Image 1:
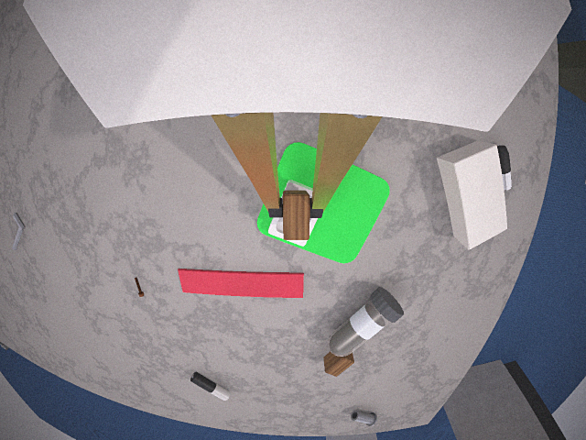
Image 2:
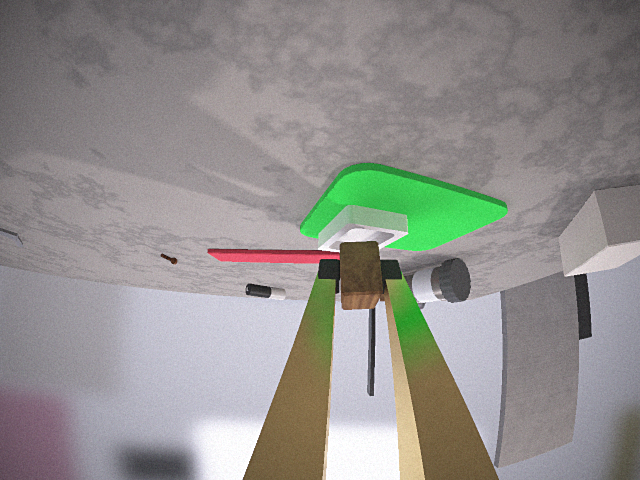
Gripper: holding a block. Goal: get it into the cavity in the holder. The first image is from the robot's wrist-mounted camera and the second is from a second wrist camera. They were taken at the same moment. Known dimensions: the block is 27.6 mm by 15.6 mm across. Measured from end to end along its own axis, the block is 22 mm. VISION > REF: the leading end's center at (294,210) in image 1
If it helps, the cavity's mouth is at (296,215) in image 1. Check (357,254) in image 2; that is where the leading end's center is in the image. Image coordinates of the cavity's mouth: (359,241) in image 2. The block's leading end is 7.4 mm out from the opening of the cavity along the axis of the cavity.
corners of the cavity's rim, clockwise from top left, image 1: (291,188), (320,199), (301,240), (274,230)
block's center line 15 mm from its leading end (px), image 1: (295,215)
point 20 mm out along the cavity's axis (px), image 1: (296,226)
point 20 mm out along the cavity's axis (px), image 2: (359,284)
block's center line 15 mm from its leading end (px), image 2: (359,287)
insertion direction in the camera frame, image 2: [0.03, -0.95, 0.31]
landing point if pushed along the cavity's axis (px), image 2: (357,238)
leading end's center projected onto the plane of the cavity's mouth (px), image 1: (294,207)
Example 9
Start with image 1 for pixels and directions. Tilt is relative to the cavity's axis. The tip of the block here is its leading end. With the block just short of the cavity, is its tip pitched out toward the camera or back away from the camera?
Back away from the camera
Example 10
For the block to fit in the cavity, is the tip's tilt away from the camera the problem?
Yes
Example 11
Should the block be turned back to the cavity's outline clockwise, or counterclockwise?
clockwise
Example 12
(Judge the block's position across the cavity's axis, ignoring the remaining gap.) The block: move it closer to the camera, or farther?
Farther
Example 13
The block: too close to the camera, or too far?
Too close
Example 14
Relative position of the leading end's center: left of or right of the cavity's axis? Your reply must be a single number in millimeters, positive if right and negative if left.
-1.4
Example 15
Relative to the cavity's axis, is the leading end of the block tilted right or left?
left
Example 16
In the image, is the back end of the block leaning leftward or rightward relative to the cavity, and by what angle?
Rightward, 3°
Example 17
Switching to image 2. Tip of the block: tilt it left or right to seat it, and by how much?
Right by 4°
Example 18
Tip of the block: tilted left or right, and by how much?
Left by 4°
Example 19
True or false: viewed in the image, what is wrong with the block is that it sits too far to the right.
False
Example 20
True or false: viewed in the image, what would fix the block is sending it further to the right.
True
